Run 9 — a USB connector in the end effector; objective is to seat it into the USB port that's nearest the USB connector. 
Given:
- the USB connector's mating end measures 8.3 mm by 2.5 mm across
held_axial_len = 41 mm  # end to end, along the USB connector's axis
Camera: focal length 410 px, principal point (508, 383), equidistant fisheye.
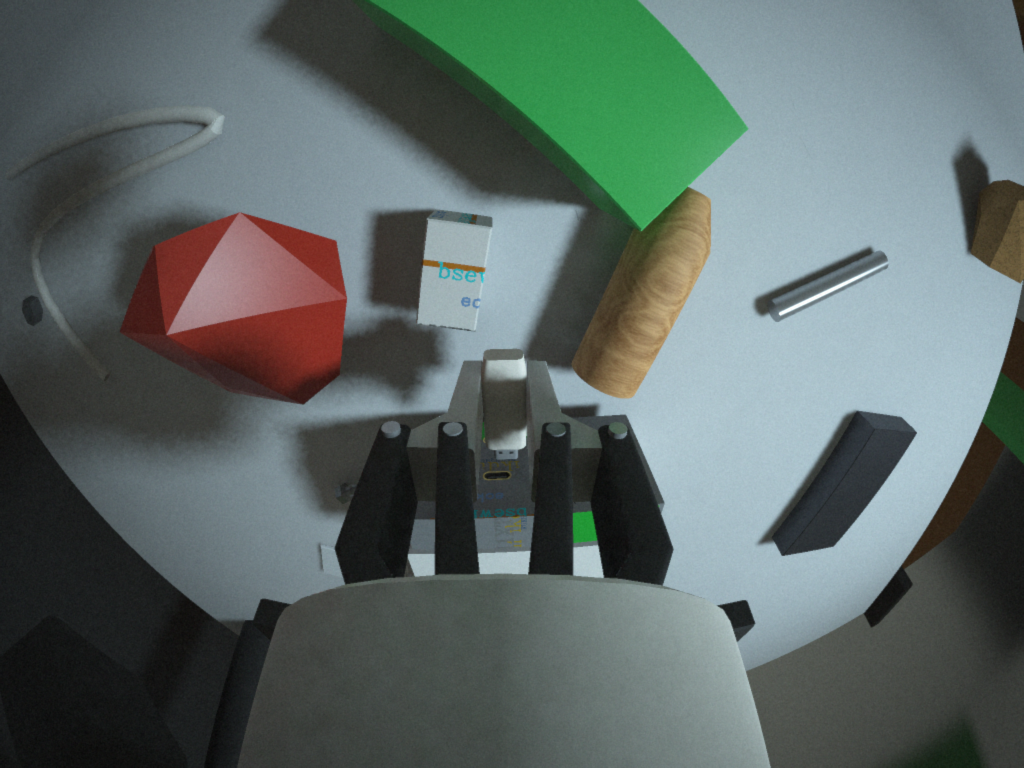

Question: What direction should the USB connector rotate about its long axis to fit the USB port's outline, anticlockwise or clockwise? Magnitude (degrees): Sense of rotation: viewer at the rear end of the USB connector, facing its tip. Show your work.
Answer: Across its tip, its midline runs from (494, 457) to (517, 457)
Matched to the USB port, that would run from (494, 457) to (517, 456)
So it's rolled about 2° clockwise
=> anticlockwise, 2°

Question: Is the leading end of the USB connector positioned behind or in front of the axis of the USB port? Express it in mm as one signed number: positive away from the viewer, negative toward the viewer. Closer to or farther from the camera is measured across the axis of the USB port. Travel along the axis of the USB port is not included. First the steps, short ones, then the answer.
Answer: Tip at (506, 457), USB port at (497, 475)
Gap along the axis ≈ 6.1 mm
Pushed straight in, it lands at (506, 469)
Its miss has a component of 5.2 px away from the viewer
Scale that way ≈ 1.94 px/mm
Offset = 5.2 / 1.94 = 2.7 mm
=> 2.7

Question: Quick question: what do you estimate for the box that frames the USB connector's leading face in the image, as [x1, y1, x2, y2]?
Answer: [494, 454, 517, 459]

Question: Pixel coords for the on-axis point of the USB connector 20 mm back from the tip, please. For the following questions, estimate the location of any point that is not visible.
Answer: (504, 411)

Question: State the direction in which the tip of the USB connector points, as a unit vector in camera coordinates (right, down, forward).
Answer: [0.02, 0.84, 0.54]
